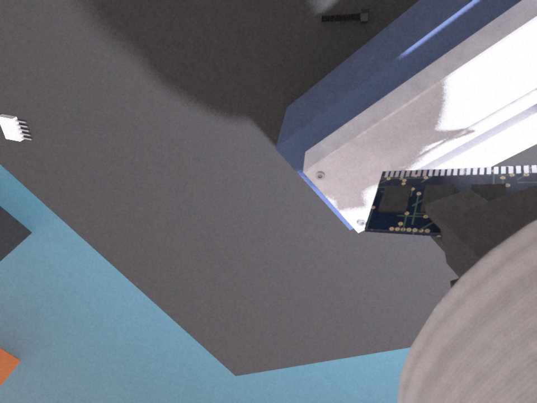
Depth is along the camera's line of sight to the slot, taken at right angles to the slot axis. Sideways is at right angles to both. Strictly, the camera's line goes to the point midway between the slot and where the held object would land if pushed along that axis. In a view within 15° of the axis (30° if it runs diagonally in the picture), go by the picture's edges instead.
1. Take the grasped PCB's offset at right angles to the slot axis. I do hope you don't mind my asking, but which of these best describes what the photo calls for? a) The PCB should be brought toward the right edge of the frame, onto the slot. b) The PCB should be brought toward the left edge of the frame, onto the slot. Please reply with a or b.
a
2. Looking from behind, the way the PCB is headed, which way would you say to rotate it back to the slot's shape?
Counterclockwise.
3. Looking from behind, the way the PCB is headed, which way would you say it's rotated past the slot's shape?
Clockwise.
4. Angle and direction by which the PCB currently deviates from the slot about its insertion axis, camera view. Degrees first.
20° clockwise
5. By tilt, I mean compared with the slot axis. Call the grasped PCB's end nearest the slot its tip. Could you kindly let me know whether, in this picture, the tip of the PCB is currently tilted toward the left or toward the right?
The tip is tilted toward the right.
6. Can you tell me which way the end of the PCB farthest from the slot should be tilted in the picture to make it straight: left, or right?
Right
